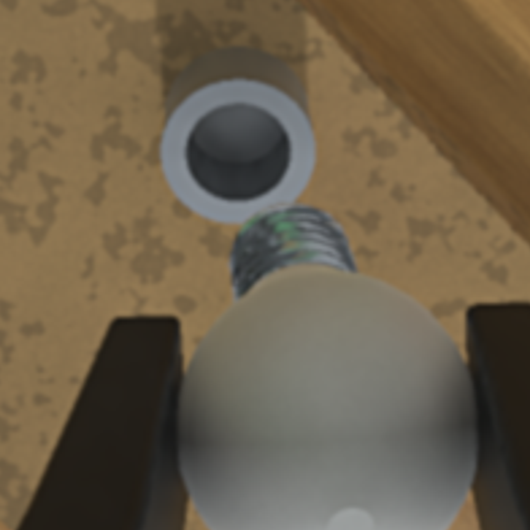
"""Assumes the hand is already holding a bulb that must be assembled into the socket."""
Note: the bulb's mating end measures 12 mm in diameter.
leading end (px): (289, 254)
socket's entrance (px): (238, 152)
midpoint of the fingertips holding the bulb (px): (326, 400)
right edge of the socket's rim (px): (291, 149)
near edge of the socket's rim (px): (235, 103)
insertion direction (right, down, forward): [-0.05, -0.26, 0.96]
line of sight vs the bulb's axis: 31°
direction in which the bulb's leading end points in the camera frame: [-0.12, -0.32, 0.94]
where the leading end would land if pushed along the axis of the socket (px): (275, 124)

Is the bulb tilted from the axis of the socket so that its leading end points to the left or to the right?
left

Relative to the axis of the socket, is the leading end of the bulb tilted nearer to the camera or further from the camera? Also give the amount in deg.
4° nearer

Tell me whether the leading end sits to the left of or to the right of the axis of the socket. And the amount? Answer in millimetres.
4.7 mm right

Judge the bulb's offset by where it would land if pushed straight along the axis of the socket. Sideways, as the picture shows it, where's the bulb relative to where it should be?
Too far right

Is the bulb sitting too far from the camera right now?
No
